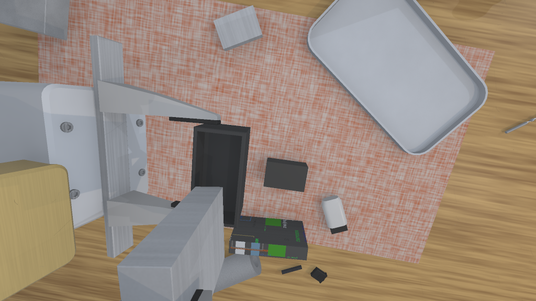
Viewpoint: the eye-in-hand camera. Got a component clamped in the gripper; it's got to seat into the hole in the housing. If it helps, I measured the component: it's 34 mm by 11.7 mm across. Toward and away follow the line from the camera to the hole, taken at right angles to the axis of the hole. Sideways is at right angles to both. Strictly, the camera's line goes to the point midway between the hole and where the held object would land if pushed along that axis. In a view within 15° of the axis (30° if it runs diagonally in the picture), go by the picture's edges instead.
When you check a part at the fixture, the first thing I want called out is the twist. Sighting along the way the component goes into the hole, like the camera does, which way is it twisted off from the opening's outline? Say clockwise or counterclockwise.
counterclockwise
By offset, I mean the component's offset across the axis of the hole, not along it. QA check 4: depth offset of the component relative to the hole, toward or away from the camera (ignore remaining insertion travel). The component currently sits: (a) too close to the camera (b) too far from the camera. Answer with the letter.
b
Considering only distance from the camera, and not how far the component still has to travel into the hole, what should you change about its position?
Move it closer to the camera
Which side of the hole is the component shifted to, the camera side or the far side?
The far side, 18.4 mm.
